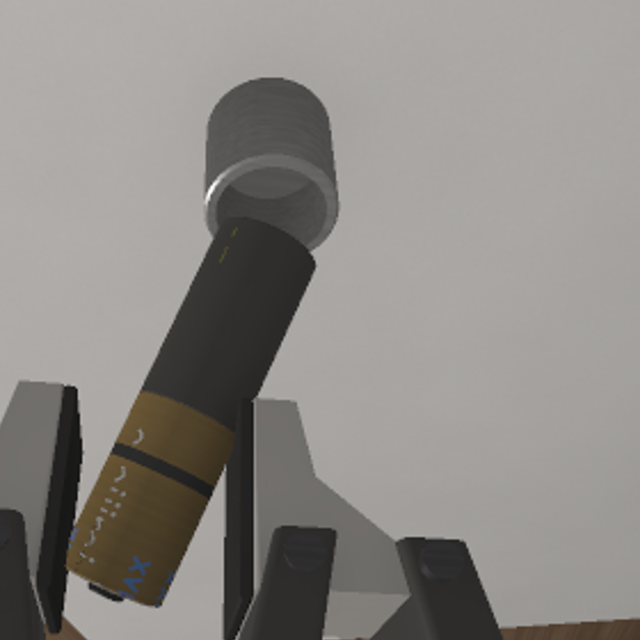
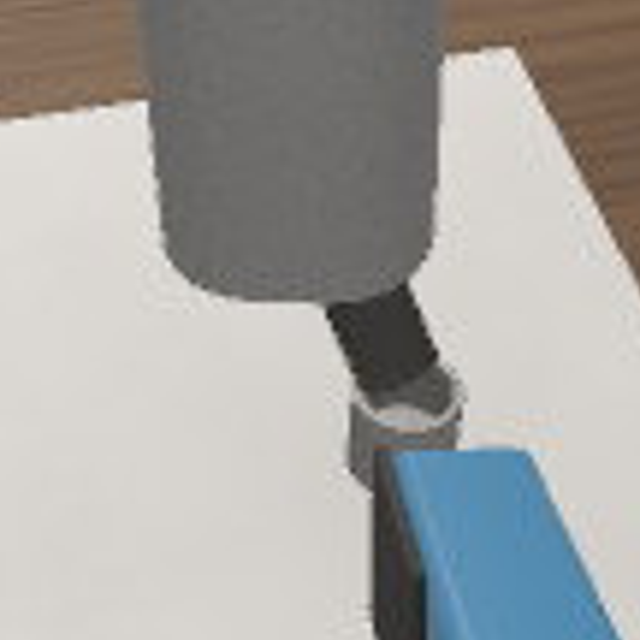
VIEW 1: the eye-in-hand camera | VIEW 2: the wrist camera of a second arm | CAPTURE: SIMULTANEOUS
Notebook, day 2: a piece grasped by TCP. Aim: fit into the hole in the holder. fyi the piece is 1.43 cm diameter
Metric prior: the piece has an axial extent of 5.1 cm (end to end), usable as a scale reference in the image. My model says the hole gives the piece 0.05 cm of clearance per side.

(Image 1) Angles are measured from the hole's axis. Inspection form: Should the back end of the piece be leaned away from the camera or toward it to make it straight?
The back end should be leaned 24° toward the camera.

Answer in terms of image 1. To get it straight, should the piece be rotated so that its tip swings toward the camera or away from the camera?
Away from the camera

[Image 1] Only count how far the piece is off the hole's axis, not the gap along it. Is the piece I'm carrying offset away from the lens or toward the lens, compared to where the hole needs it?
It's offset away from the lens.

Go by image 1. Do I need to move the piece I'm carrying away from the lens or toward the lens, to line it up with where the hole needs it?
I need to move it toward the lens.

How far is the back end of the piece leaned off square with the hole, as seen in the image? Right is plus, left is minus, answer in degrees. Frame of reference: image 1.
-26°

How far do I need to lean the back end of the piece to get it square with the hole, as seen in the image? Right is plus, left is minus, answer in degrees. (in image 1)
26°

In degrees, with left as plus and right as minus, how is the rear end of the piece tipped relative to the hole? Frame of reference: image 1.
+26°
